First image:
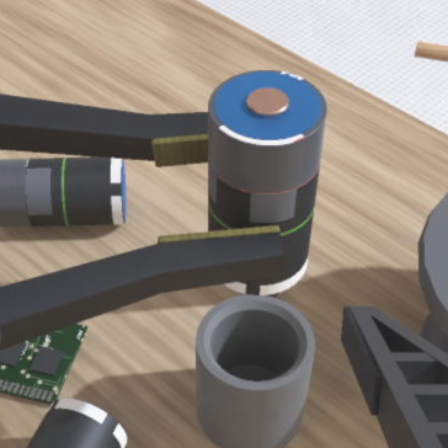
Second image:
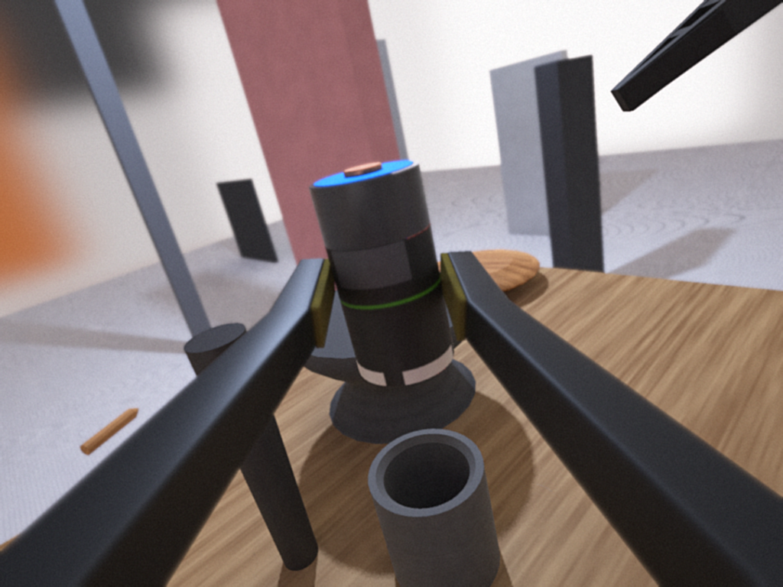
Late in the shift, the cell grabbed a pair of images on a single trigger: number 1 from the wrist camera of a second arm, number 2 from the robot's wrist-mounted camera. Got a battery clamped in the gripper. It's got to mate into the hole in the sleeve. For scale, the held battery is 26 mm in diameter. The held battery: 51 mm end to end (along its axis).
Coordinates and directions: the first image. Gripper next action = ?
Move the battery 1 mm right and 2 mm to the far side. Then guide it straight in.

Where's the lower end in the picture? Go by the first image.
(257, 257)

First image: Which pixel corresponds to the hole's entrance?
(255, 340)

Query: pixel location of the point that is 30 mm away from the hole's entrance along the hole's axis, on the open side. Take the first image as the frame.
(260, 273)

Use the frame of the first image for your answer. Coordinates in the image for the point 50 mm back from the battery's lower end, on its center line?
(267, 104)

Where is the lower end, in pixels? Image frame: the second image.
(406, 358)

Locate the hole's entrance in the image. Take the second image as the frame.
(424, 467)

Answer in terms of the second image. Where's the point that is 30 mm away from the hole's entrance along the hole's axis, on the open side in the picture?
(404, 384)

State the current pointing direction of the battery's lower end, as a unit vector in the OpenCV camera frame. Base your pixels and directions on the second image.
[0.21, 0.91, 0.36]

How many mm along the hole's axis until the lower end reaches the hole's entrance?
39 mm

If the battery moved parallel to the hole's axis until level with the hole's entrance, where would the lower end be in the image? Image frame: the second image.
(432, 470)

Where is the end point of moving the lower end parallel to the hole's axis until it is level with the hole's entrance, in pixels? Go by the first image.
(250, 346)
